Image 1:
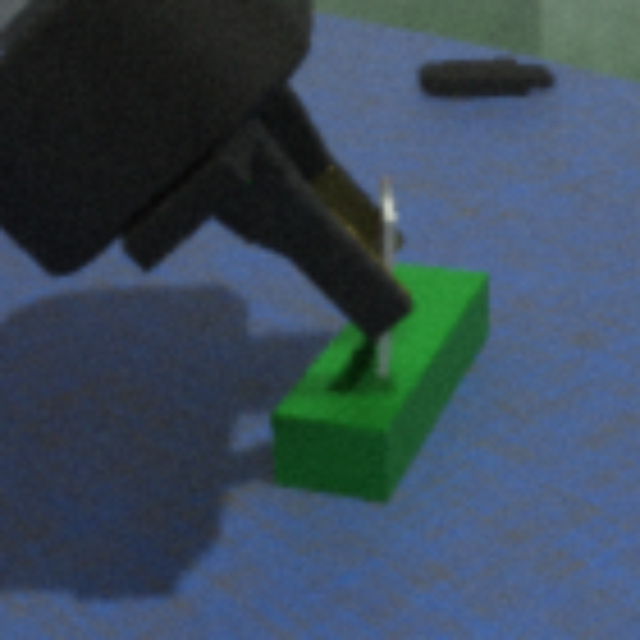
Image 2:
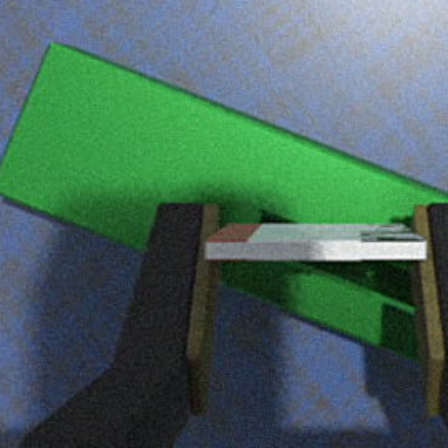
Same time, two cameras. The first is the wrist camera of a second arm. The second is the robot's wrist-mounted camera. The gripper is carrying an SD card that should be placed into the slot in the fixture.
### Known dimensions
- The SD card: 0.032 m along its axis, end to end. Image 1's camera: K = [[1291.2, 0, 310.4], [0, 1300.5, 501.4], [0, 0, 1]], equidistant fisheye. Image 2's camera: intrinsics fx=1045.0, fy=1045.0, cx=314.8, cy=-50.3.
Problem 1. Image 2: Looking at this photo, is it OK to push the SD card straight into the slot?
No. Tilt the SD card's back end 4° toward the bottom of the picture, pivoting on its leading end. Roll it 21° clockwise, as seen from its back end. Move the SD card 4.0 mm right and 4.3 mm toward the bottom of the picture. Then push it straight in.
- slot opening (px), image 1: (359,360)
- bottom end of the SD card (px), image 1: (380,349)
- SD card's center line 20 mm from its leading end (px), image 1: (385,256)
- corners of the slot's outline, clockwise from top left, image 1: (371,331), (391,333), (347,391), (325,389)
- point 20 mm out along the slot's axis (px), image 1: (355,266)
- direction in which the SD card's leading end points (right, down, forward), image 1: [-0.02, 0.84, 0.54]
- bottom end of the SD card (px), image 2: (315,231)
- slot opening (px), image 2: (344,263)
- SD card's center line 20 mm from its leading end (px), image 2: (315,242)
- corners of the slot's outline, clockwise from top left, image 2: (261,214), (439,284), (428,314), (250,243)
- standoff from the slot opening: 0.2 mm
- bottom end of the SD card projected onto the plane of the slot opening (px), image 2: (315,231)
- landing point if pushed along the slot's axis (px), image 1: (381,350)
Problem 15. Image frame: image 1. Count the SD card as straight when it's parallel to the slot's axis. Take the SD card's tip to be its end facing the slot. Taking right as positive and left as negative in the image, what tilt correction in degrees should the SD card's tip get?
4°
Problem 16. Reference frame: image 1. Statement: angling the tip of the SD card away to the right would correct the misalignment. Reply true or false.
true
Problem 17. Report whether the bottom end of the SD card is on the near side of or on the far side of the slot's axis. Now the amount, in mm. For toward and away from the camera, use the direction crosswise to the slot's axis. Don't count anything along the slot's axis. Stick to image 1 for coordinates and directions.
far side, 4.1 mm
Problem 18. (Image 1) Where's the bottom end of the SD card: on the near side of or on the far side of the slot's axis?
far side
